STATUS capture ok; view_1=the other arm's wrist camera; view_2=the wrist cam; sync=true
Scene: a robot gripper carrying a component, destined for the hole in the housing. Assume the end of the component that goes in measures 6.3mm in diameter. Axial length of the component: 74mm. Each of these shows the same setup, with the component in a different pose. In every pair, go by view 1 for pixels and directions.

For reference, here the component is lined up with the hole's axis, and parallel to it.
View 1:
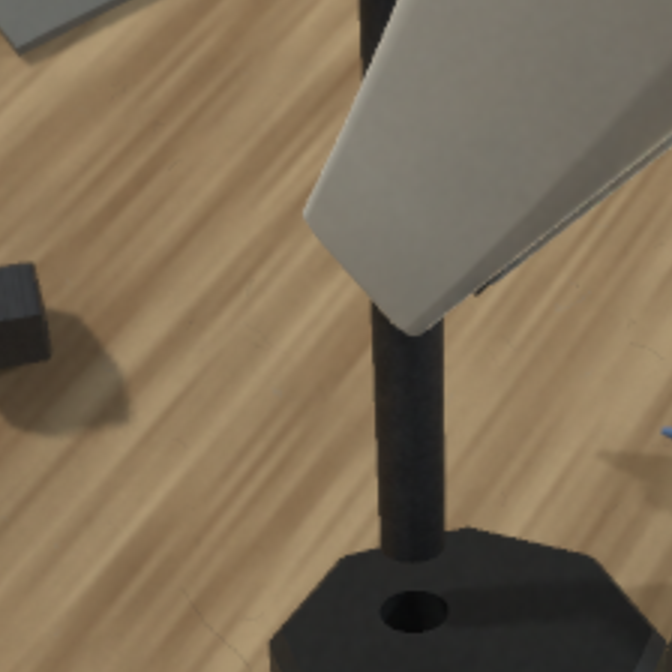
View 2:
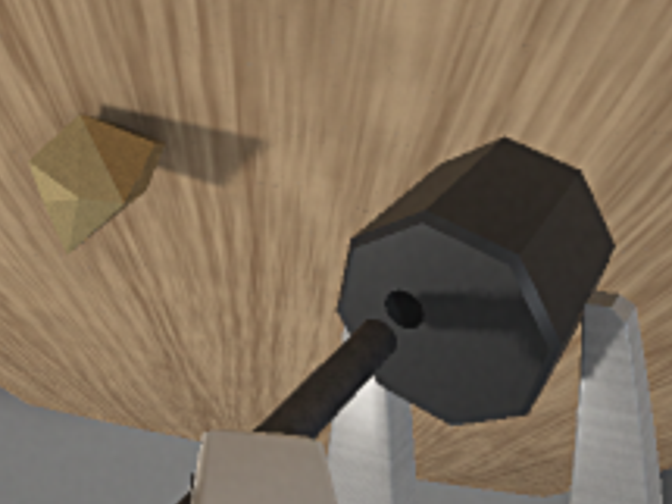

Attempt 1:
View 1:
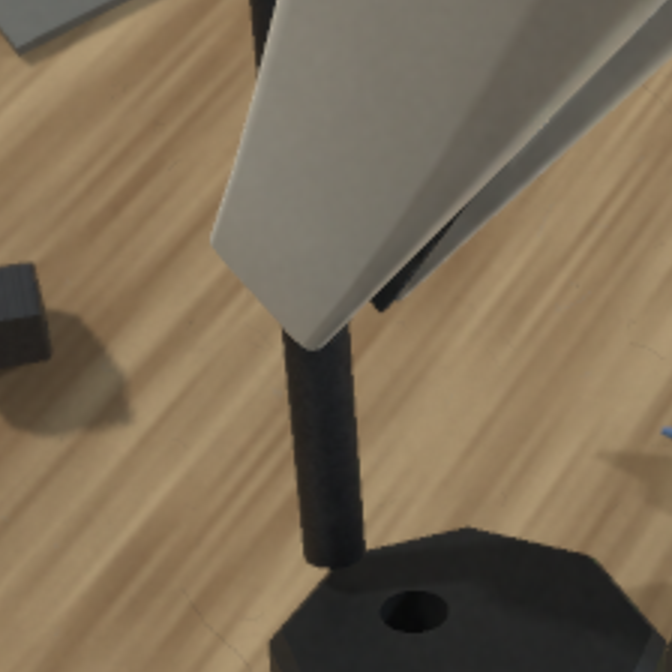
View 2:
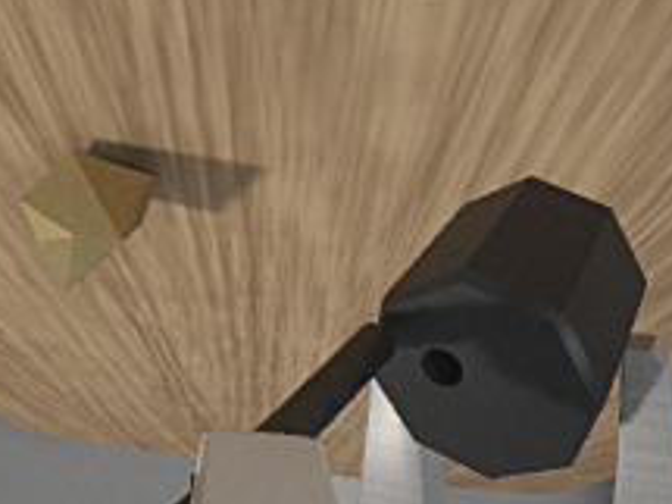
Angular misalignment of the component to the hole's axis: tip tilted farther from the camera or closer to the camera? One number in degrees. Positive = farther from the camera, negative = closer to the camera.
-3
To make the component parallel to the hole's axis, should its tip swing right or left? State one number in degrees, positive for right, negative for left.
-1
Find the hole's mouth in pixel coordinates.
(414, 611)
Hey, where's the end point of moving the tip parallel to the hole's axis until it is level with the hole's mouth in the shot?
(336, 576)
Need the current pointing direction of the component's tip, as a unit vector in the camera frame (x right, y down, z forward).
[0.03, 0.89, 0.45]

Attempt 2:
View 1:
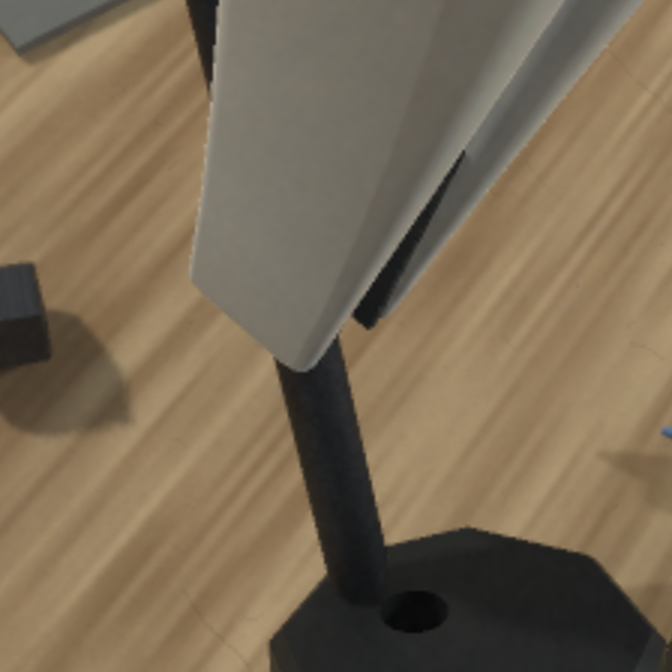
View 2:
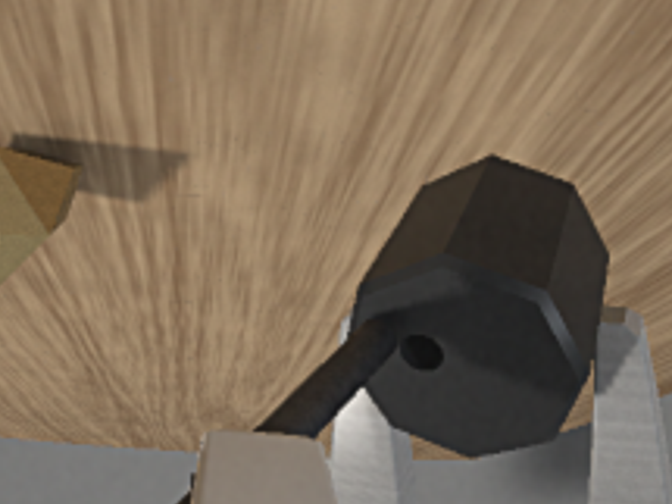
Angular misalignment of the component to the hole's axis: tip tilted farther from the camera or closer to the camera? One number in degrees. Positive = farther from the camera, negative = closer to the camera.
-5
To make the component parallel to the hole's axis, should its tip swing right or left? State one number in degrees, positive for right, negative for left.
-9
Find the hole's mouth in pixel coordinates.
(414, 611)
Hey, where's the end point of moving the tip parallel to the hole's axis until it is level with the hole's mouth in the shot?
(360, 588)
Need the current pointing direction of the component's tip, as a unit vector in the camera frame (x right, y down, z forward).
[0.16, 0.89, 0.42]

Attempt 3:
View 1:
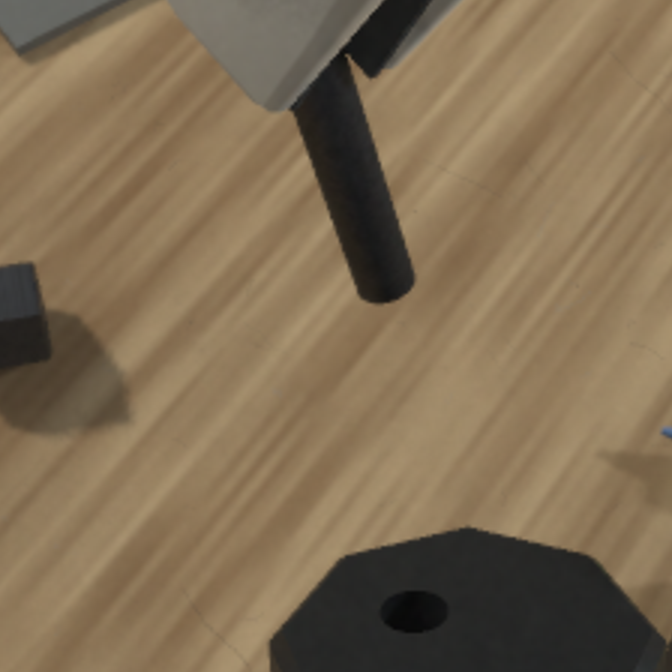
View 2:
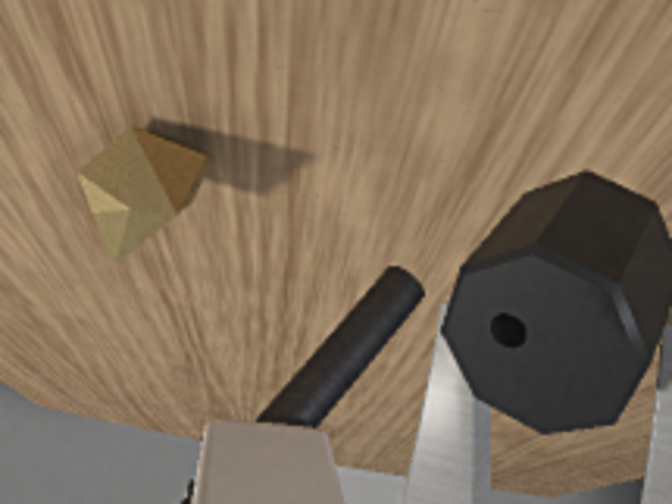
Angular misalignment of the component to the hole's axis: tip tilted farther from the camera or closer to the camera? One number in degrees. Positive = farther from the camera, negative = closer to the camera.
17
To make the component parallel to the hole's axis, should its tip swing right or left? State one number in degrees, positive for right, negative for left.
-13
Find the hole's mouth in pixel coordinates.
(414, 611)
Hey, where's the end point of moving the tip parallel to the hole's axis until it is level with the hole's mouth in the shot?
(392, 489)
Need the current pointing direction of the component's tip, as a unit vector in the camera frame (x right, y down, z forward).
[0.20, 0.66, 0.72]

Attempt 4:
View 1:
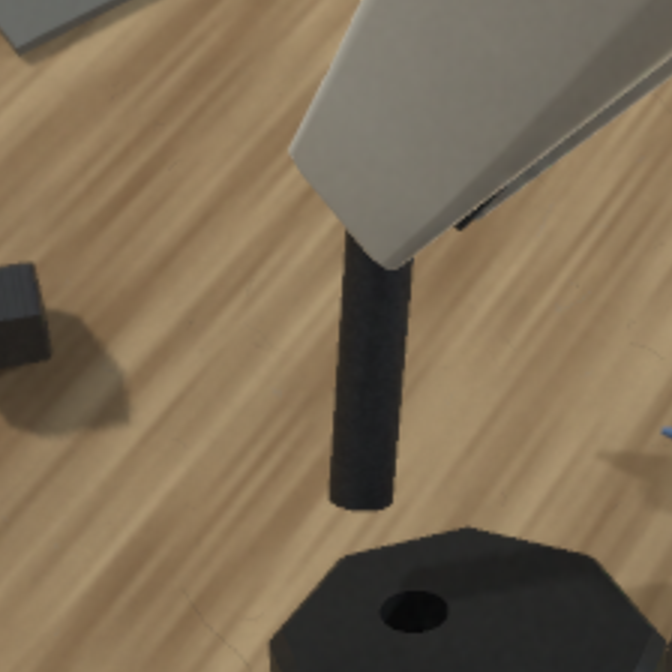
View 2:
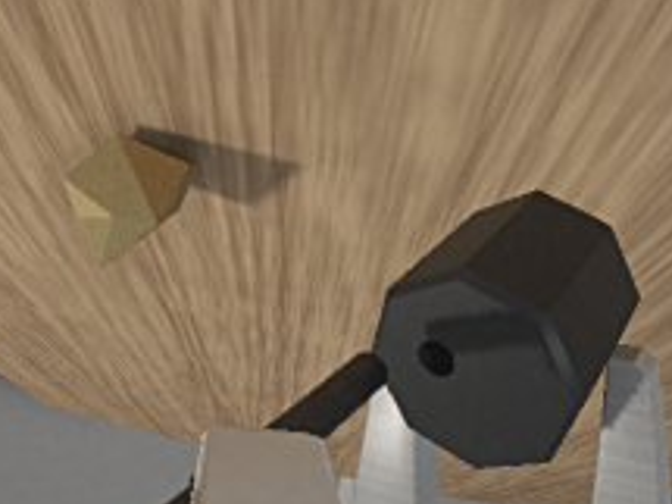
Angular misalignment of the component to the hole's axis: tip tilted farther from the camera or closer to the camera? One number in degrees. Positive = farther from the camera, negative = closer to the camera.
-8
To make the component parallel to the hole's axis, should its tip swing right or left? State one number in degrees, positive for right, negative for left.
6
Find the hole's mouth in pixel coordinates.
(414, 611)
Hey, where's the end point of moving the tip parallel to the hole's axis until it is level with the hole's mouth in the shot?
(364, 589)
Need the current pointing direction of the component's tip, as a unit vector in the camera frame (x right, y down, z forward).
[-0.10, 0.93, 0.35]
